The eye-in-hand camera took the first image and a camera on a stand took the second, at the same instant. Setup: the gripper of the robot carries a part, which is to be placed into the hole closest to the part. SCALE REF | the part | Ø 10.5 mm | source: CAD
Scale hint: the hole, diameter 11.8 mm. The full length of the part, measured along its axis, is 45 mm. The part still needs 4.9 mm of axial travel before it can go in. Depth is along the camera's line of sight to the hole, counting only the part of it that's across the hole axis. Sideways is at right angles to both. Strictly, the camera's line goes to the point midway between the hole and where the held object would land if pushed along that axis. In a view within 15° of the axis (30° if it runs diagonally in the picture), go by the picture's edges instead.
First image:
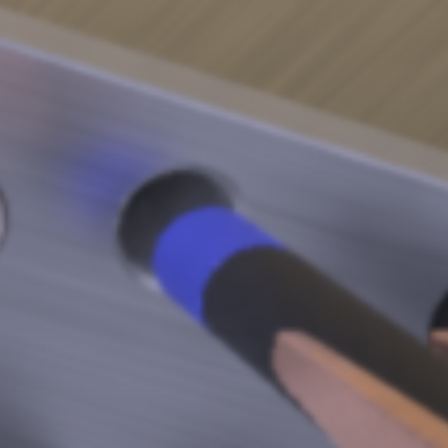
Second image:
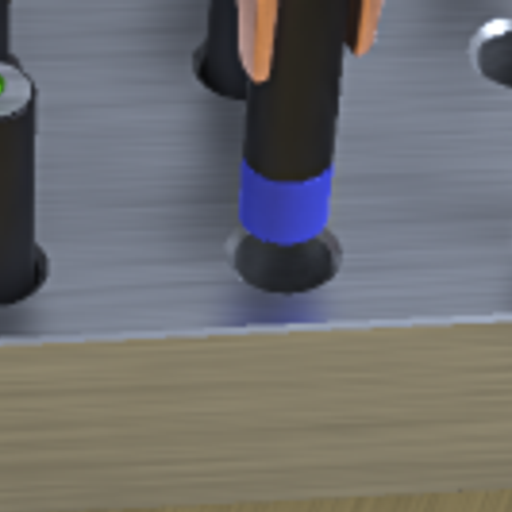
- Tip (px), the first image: (205, 257)
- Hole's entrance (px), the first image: (181, 229)
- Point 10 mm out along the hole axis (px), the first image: (234, 269)
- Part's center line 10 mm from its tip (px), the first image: (262, 300)
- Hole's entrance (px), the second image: (283, 253)
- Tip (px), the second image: (282, 216)
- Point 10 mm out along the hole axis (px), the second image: (289, 187)
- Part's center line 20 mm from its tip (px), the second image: (294, 78)
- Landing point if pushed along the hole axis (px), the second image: (280, 248)
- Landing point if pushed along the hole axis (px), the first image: (180, 237)

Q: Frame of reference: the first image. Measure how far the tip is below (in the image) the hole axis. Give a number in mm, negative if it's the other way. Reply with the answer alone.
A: 1

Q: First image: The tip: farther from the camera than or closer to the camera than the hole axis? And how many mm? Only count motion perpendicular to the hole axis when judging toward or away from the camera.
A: 1 mm farther

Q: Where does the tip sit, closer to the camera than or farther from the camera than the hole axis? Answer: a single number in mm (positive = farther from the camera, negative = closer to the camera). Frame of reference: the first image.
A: 1

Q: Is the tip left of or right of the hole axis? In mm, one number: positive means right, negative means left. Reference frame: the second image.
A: 0
